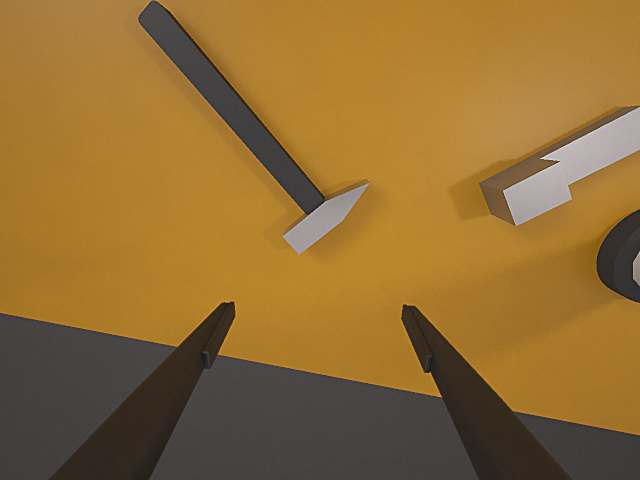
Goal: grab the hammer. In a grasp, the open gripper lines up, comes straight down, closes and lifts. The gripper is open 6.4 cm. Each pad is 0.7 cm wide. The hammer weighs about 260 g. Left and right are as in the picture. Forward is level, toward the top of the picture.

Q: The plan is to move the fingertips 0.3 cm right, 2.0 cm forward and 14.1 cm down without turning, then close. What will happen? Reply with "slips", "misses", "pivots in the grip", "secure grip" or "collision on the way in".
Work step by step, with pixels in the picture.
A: Open fingertips: (284, 189) and (362, 191)
Their height above the table: 1.3 cm
Way in: a finger hits the hammer at (364, 189).
Answer: collision on the way in
